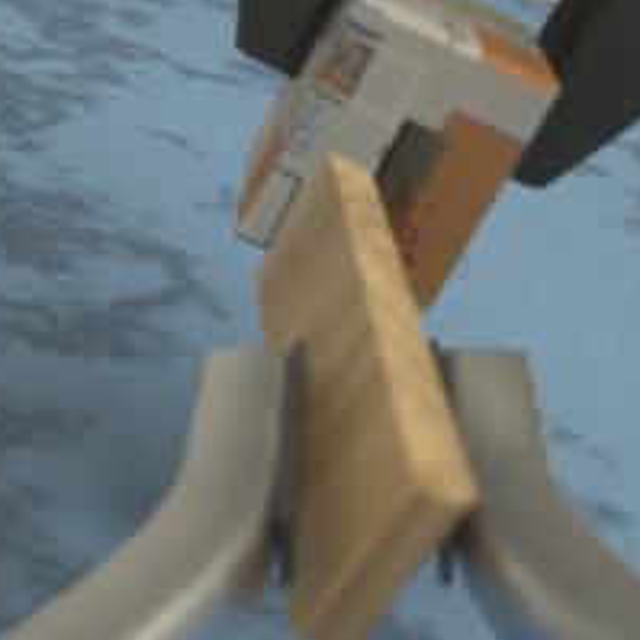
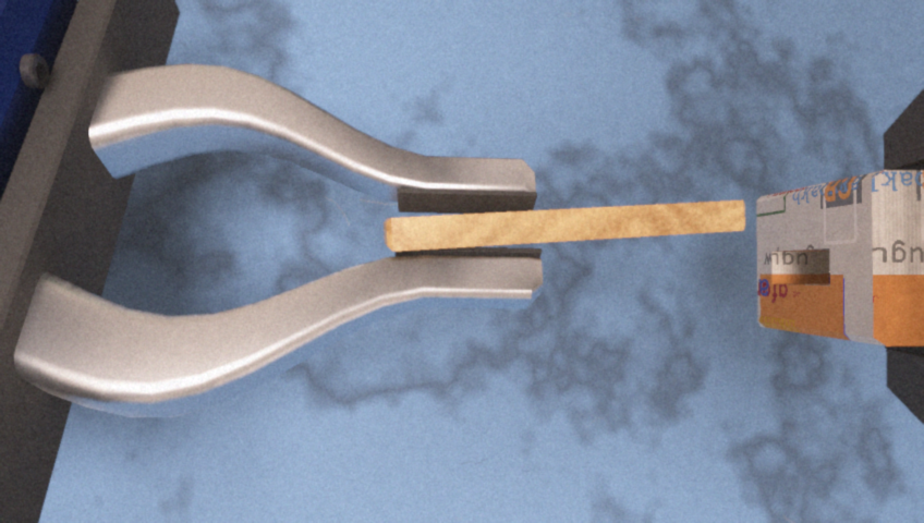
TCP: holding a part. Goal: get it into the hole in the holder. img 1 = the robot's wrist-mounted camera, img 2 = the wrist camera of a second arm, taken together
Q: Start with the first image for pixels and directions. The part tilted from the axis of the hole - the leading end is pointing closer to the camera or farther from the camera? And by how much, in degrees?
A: farther, 1 degree
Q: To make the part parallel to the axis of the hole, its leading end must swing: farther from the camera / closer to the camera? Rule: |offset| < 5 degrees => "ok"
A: ok
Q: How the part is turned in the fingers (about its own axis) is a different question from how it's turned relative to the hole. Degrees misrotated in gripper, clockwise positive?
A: +32°
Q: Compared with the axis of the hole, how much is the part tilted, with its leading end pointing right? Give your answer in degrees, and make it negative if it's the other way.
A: -5
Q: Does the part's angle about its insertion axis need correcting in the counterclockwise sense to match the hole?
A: Yes.
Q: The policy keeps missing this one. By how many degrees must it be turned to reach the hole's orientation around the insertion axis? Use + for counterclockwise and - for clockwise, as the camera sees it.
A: 5°
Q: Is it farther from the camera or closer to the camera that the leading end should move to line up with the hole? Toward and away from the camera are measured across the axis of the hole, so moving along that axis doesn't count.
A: farther
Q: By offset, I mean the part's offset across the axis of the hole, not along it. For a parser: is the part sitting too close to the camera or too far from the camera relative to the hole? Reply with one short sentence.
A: It is too close to the camera.
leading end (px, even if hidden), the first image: x=312, y=220
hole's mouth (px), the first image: x=395, y=187
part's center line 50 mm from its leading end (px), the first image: x=367, y=502
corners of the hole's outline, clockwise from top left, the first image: x=405, y=116, x=452, y=139, x=386, y=255, x=340, y=235
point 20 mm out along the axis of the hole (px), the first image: x=406, y=268
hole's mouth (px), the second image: x=798, y=267
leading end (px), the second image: x=721, y=215
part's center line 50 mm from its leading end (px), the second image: x=435, y=231
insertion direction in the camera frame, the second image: [1.00, 0.00, 0.09]
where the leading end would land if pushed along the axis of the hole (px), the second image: x=789, y=215
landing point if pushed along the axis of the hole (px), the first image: x=313, y=174
